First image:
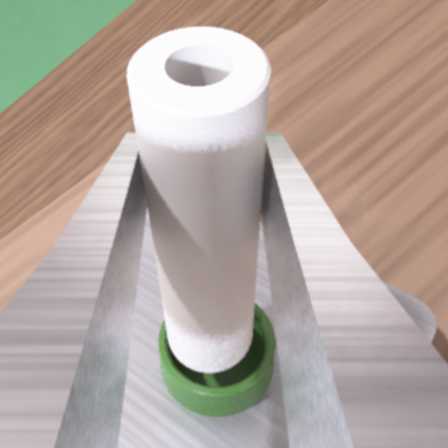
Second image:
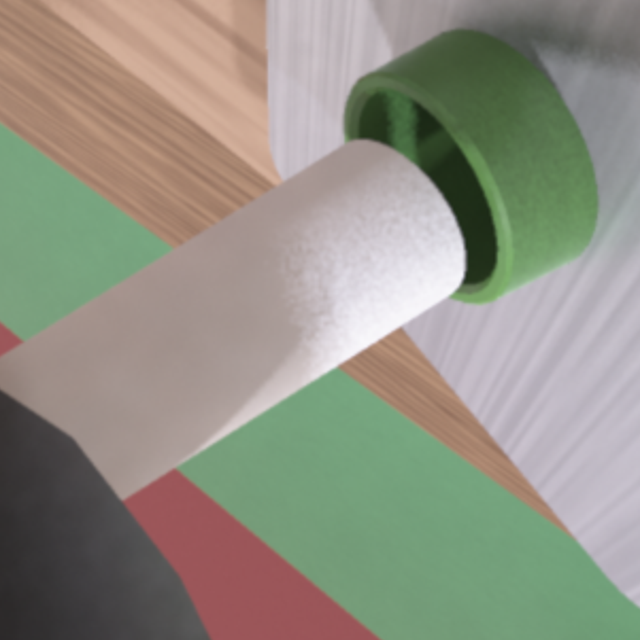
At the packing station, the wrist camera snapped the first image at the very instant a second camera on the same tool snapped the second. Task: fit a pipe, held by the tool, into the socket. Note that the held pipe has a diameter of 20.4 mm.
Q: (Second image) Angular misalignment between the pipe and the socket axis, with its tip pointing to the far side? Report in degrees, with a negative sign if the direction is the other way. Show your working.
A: If it were straight, the pipe would be seen about 68° from end-on
It's seen about 61° from end-on
Its tail end leans 68 - 61 = 7° to the near side, so its tip points to the far side
=> 7

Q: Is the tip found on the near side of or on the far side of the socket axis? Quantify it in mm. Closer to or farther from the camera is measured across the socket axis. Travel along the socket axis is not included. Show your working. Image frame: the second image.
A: The second image: tip at [391, 221], socket at [416, 193]
The first image: tip at [209, 328], socket at [216, 337]
Let g be the gap along the axis, d the offset away from the second image's camera, and s the offset downward in the second image
s ≈ 1.5 mm
In the second image it looks 3.5 mm out along the axis: 0.91 g + 0.41 d = 3.5
In the first image it looks 1.8 mm out along the axis: 0.55 g + 0.74 d - 0.39 s = 1.8
Solving: g = 3.6 mm, d = 0.5 mm
=> far side, 0.5 mm
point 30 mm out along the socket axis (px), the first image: [215, 253]
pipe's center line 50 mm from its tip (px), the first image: [204, 197]
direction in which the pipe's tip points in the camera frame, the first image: [0.03, 0.74, 0.67]
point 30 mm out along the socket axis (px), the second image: [173, 320]
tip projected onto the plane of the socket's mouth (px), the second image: [420, 206]
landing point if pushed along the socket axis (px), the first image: [210, 337]
